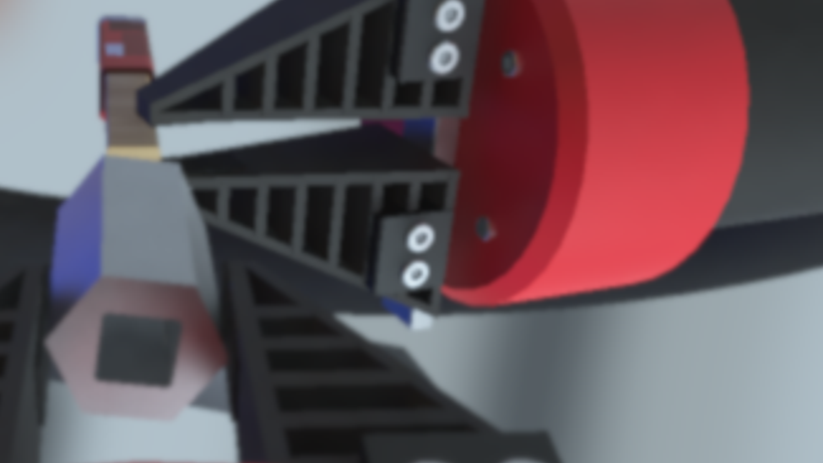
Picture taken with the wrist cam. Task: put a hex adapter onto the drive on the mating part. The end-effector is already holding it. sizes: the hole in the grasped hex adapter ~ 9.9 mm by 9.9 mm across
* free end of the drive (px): (133, 172)
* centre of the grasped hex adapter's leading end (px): (132, 217)
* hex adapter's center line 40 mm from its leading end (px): (137, 350)
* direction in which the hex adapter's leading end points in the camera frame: [-0.06, -0.45, 0.89]
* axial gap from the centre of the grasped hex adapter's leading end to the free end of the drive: 28 mm
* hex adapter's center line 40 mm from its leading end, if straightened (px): (141, 342)
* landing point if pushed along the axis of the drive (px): (127, 156)
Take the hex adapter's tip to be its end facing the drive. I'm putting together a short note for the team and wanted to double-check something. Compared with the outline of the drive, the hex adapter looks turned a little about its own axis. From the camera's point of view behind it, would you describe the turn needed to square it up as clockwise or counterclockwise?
Counterclockwise
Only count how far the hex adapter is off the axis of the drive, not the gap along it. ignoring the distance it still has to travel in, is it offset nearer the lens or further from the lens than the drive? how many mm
nearer the lens, 3 mm
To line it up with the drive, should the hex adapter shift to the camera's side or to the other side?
the other side
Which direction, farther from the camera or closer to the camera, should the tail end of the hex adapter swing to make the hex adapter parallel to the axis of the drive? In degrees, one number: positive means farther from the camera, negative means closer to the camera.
-1
